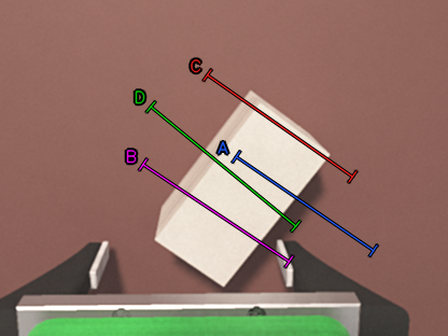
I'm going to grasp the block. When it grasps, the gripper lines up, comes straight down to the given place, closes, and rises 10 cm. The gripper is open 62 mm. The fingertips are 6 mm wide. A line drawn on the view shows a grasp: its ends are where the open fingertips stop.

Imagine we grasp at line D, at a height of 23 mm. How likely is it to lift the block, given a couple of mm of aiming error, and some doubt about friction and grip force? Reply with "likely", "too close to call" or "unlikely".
likely
